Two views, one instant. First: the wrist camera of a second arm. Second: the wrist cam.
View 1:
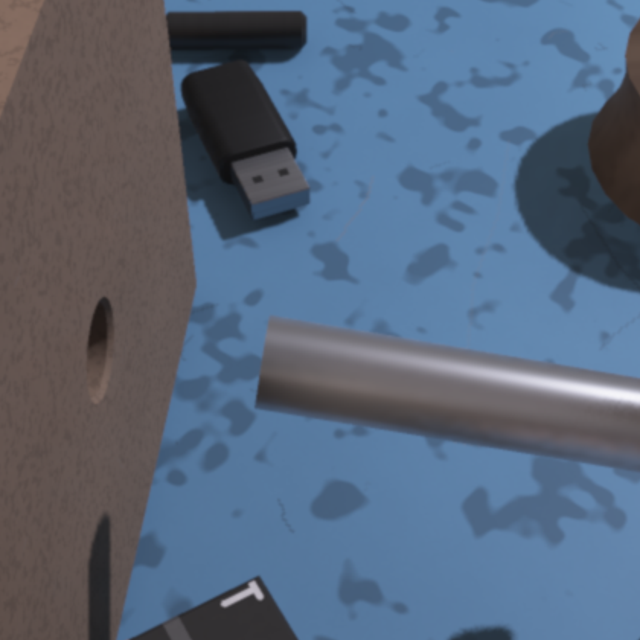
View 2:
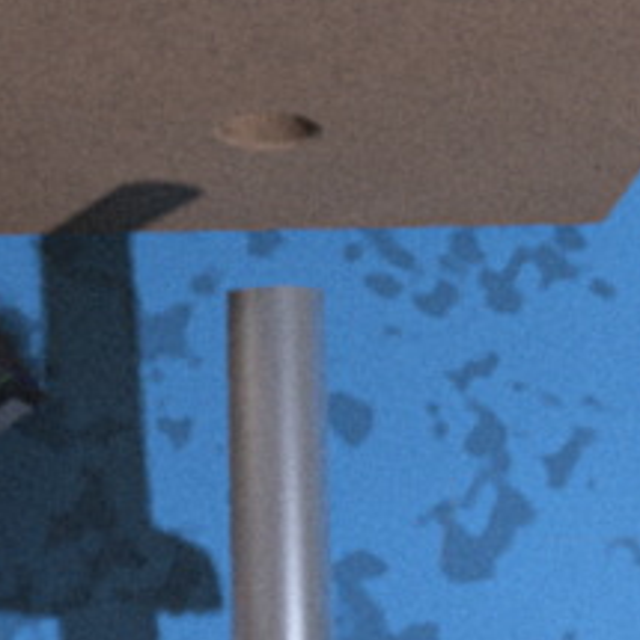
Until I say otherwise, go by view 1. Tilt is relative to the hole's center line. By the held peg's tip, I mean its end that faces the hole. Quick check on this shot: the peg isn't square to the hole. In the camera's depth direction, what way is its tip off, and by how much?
Toward the camera, 6°

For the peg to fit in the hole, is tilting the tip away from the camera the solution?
Yes

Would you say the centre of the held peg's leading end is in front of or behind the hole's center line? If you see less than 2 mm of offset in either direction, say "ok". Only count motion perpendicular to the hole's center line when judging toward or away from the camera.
ok

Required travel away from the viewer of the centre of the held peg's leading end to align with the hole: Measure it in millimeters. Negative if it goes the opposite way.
-0.4
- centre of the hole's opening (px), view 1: (100, 350)
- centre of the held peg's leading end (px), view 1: (262, 362)
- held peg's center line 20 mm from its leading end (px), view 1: (414, 387)
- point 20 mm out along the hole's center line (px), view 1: (253, 365)
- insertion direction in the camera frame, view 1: [-0.99, -0.10, 0.05]
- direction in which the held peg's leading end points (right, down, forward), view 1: [-0.99, -0.16, -0.05]
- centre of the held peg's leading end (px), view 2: (275, 291)
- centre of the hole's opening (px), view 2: (268, 132)
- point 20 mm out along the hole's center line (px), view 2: (269, 284)
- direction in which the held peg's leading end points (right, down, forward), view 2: [-0.03, -0.99, 0.11]
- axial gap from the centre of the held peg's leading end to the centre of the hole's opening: 21.0 mm
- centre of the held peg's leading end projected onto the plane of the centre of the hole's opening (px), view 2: (273, 132)
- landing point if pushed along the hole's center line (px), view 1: (101, 346)

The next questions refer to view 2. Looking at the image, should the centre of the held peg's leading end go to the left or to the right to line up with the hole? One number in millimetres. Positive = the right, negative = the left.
-0.7

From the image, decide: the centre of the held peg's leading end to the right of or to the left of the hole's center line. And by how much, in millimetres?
0.7 mm right
